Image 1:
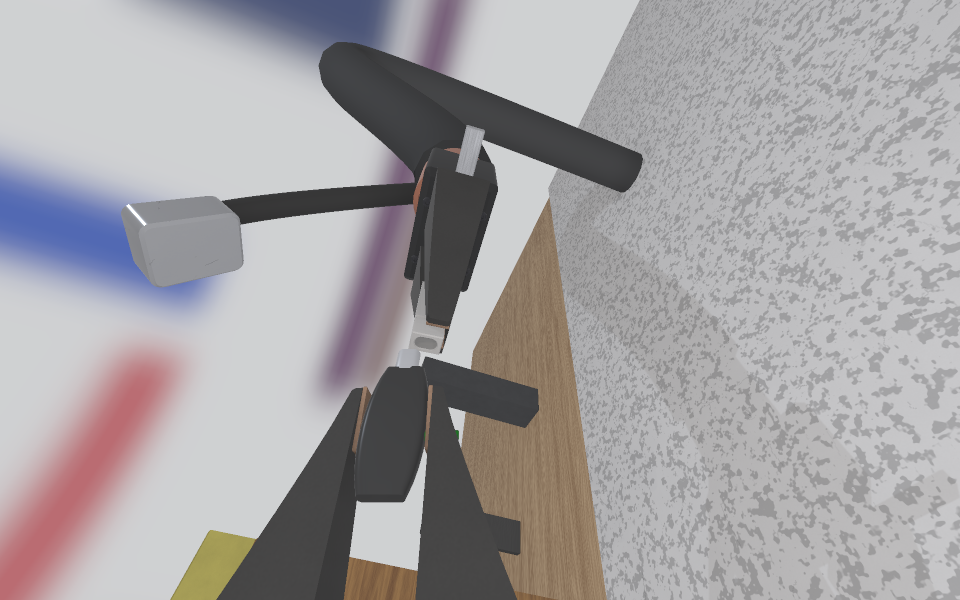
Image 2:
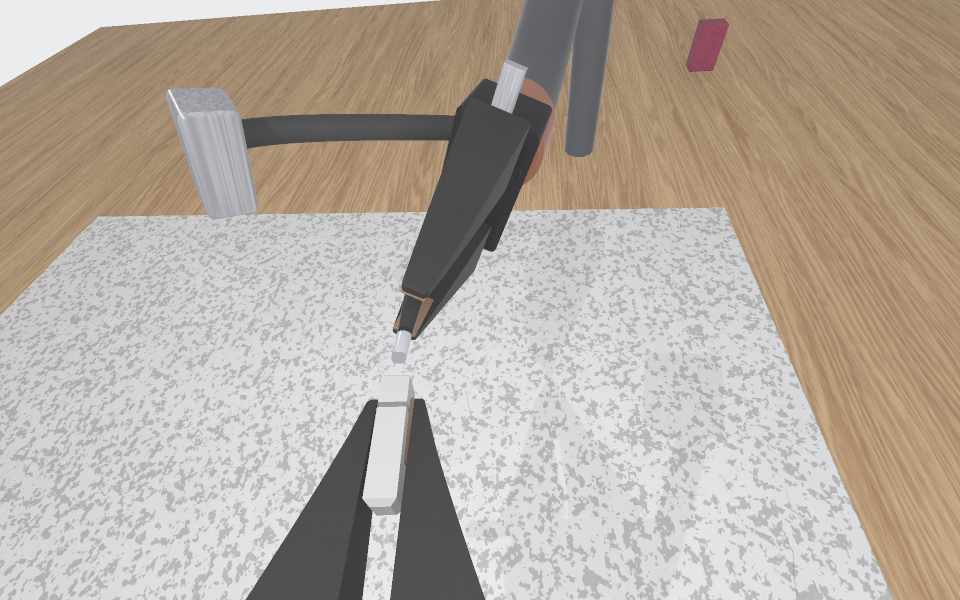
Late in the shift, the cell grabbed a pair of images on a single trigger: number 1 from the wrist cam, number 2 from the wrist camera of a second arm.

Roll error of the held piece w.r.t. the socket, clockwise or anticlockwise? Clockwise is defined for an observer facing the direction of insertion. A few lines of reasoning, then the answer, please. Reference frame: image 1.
Across its leading end, its midline runs from (398, 353) to (420, 353)
Matched to the socket, that would run from (398, 351) to (420, 355)
So it's rolled about 17° anticlockwise
Final answer: anticlockwise
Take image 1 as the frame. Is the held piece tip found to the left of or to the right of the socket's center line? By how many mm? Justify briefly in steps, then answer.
Leading end at (409, 353), socket at (425, 343)
Gap along the axis ≈ 6.5 mm
Pushed straight in, it lands at (412, 341)
Its miss has a component of 13.9 px to the left
Scale that way ≈ 2.85 px/mm
Offset = 13.9 / 2.85 = 4.9 mm
Final answer: left, 4.9 mm
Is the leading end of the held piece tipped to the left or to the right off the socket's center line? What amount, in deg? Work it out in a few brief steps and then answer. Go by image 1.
Leading end at (409, 353)
30 mm back along its center line: (393, 430)
If it were straight, that would be at (395, 424)
The difference has a component of 0.2 px to the left
At about 3.61 px/mm, that's 0.2 / 3.61 = 0.1 mm
Its tail end leans asin(0.1 / 30) = 0° that way
Final answer: 0 degrees
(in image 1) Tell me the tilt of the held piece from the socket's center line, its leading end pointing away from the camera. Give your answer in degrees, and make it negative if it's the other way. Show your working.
If it were straight, the held piece would be seen about 42° from end-on
It's seen about 48° from end-on
Its tail end leans 48 - 42 = 6° further from the camera, so its leading end points nearer to the camera
Final answer: -6
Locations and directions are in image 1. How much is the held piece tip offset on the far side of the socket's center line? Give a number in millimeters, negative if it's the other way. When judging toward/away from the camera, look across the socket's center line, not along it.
-0.3
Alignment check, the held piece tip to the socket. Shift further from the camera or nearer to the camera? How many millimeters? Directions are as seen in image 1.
further, 0.3 mm
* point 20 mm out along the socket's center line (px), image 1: (419, 384)
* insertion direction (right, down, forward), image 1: [-0.01, -0.57, 0.82]
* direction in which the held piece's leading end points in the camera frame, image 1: [0.01, -0.64, 0.77]
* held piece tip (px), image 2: (398, 357)
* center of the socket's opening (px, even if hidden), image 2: (399, 384)
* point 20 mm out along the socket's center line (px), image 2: (405, 331)
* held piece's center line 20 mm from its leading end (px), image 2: (411, 308)
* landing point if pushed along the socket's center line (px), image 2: (396, 376)
